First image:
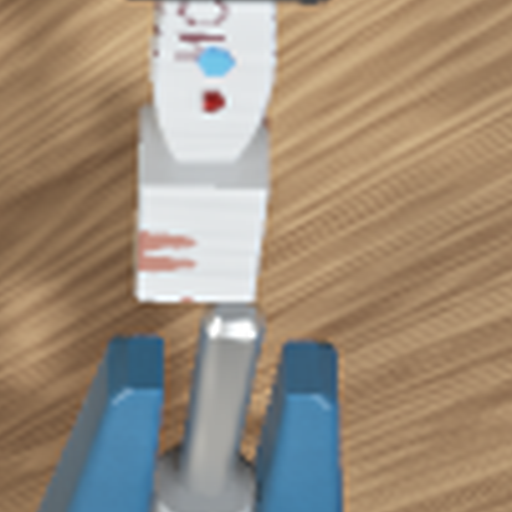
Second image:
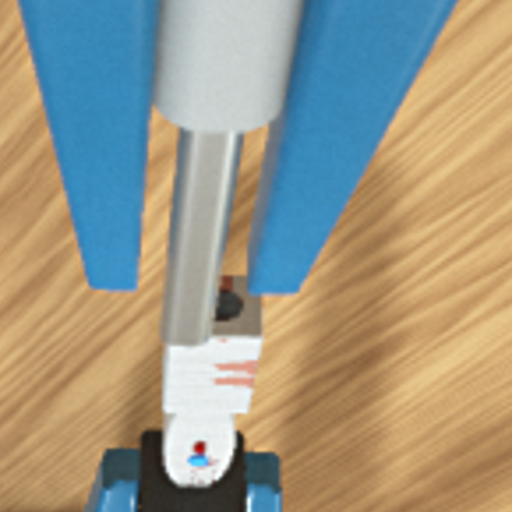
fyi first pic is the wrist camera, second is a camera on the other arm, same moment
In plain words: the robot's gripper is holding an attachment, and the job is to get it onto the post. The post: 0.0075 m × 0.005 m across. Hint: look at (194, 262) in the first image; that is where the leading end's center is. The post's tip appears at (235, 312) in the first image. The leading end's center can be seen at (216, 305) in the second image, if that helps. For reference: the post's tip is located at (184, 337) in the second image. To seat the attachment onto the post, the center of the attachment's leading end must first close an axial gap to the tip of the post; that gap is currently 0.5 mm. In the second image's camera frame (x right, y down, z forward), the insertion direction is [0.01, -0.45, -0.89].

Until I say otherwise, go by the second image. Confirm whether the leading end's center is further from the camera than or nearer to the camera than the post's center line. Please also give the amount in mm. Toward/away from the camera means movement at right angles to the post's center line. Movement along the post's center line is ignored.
Further, 7 mm
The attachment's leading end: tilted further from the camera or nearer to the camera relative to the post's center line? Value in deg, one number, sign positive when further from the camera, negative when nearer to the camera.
-3
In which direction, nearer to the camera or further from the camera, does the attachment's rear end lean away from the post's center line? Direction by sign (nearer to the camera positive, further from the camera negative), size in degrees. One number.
-3
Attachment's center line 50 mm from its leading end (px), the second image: (194, 463)
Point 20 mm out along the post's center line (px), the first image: (252, 216)
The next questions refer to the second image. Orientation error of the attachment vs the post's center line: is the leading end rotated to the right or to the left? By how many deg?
Left, 1°
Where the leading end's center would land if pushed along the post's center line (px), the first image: (194, 265)
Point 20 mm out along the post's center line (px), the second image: (174, 412)
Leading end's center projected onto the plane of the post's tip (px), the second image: (216, 302)
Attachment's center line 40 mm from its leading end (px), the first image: (214, 30)
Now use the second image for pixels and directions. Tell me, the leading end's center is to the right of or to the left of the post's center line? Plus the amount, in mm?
Right, 4 mm
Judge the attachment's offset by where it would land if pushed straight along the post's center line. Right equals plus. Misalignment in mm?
4 mm
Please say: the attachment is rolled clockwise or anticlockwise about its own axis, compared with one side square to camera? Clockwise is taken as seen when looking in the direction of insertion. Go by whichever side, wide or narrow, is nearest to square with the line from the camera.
Clockwise
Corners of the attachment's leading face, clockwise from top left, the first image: (136, 222), (251, 224), (254, 304), (135, 301)
